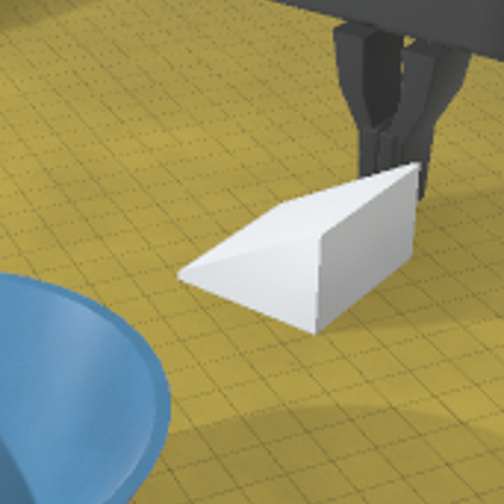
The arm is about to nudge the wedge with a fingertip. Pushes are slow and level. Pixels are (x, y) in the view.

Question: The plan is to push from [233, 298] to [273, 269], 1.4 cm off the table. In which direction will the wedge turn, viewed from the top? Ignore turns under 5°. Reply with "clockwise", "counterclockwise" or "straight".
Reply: straight
